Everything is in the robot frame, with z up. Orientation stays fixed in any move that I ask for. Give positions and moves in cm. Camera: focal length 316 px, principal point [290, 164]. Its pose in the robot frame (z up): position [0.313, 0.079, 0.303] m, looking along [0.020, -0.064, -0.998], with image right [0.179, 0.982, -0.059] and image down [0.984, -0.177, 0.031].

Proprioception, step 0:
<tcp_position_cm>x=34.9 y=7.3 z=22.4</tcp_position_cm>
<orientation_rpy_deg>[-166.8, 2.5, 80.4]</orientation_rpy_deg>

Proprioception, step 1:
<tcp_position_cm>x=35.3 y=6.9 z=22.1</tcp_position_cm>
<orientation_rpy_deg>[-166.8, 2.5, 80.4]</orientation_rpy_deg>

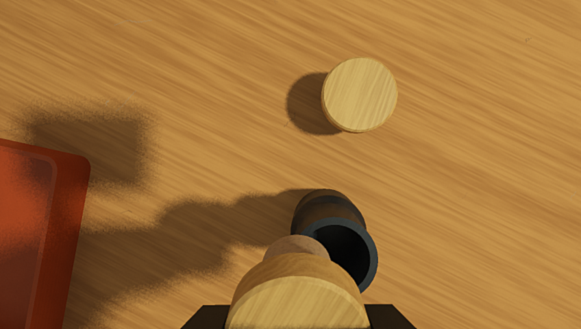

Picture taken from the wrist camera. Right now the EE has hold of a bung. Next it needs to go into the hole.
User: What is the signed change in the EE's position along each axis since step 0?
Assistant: x=0.4 y=-0.4 z=-0.3
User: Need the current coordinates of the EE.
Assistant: x=35.3 y=6.9 z=22.1
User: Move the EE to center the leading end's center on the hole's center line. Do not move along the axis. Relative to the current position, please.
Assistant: x=0.3 y=1.3 z=0.0
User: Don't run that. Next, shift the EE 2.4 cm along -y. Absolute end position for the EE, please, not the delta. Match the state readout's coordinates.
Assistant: x=35.3 y=4.5 z=22.1
